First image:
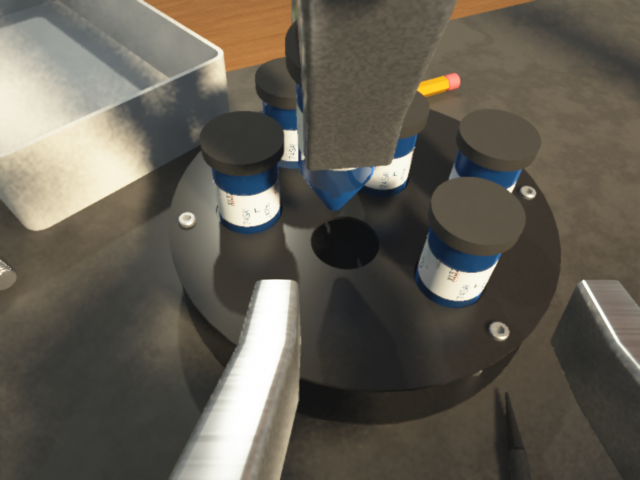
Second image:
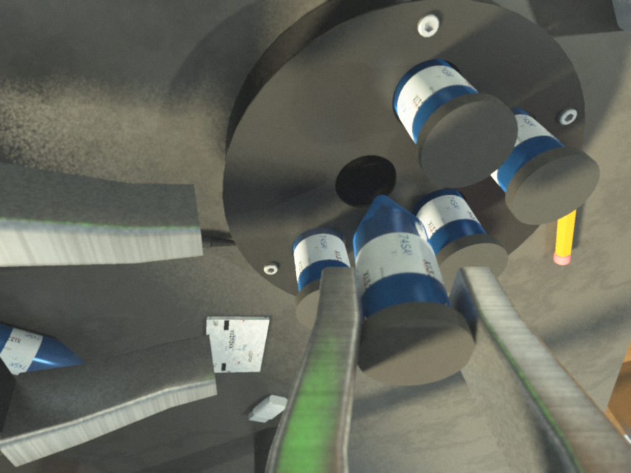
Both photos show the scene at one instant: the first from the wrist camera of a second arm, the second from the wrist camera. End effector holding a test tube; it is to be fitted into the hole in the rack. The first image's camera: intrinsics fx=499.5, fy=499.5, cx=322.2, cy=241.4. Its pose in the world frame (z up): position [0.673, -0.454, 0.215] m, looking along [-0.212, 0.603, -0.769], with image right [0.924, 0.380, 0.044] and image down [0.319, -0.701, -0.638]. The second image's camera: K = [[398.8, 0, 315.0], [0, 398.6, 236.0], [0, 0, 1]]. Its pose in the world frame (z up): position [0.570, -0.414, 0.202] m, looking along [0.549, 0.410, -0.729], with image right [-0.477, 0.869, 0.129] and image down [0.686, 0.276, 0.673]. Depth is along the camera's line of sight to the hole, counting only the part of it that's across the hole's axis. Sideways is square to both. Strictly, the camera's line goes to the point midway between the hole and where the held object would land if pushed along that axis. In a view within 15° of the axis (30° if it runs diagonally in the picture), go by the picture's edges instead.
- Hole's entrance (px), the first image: [345, 241]
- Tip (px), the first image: [333, 203]
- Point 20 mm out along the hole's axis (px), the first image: [349, 207]
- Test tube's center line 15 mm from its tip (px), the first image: [335, 177]
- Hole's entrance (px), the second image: [366, 182]
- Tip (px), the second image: [381, 201]
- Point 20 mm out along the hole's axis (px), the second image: [377, 211]
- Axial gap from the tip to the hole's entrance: 21 mm
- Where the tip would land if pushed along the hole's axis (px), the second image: [369, 171]
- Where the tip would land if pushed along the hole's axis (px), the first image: [330, 241]
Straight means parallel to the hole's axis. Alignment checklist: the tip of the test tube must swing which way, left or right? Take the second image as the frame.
left
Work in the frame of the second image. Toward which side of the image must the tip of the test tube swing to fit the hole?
Left
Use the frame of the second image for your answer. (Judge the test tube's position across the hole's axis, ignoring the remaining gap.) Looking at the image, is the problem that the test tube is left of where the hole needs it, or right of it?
It's right of it.
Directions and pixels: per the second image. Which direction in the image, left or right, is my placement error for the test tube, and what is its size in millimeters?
Right, 3 mm
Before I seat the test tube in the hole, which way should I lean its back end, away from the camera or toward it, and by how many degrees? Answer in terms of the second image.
Away from the camera, by 5 degrees.
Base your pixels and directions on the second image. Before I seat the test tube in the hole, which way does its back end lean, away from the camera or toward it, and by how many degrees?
Toward the camera, by 5 degrees.
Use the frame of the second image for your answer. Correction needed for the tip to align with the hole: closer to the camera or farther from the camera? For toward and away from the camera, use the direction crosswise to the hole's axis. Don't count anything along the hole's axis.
Farther
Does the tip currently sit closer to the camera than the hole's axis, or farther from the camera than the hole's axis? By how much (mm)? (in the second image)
Closer, 5 mm
